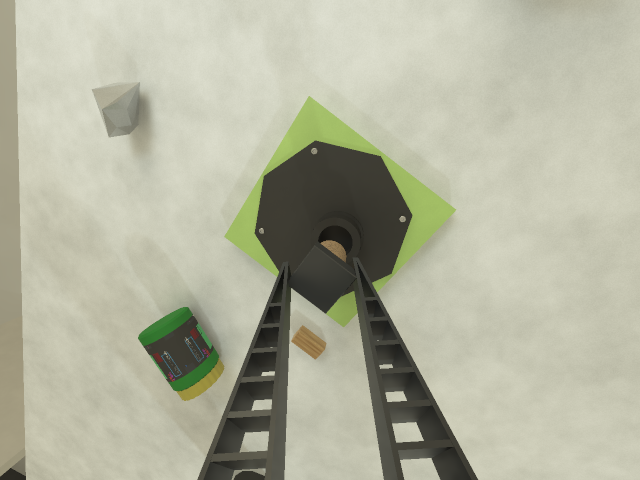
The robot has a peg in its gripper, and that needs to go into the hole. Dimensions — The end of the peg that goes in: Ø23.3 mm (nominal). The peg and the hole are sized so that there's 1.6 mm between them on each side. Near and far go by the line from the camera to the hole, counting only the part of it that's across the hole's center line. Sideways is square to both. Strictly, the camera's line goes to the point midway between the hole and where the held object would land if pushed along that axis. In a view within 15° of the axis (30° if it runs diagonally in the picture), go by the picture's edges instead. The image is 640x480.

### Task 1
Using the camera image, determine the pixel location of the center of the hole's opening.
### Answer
[335, 242]
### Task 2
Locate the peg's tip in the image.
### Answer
[330, 255]
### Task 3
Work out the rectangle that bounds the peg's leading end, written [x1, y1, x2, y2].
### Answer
[316, 242, 344, 268]
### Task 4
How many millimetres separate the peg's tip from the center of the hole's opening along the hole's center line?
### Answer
13 mm
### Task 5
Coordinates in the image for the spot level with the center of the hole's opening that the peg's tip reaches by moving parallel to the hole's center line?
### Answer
[332, 250]
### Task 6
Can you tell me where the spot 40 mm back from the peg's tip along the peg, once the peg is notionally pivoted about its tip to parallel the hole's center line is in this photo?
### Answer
[319, 278]
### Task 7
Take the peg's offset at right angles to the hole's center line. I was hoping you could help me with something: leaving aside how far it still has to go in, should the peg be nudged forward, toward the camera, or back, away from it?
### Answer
forward
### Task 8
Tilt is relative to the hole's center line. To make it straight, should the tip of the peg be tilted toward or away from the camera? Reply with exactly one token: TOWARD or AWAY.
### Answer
TOWARD
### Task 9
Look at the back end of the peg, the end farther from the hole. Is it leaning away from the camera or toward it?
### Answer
Toward it
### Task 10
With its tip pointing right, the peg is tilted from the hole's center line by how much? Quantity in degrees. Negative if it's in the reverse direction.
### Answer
-1.0
